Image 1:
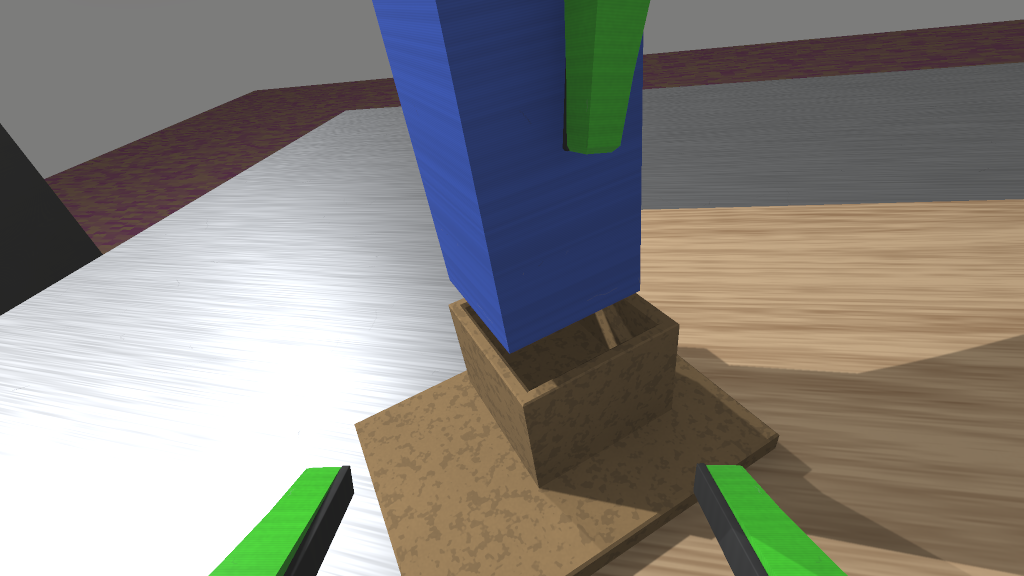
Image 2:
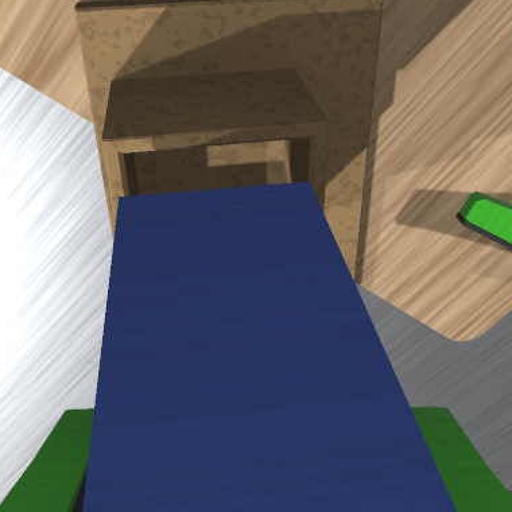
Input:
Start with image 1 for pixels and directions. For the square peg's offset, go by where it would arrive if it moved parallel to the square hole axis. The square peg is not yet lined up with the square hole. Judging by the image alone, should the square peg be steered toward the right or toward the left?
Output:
Toward the right
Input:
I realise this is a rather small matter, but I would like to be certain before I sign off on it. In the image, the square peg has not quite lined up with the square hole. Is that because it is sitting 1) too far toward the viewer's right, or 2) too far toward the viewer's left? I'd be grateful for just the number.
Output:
2
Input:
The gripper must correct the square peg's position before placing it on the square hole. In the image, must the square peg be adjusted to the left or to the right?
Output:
To the right
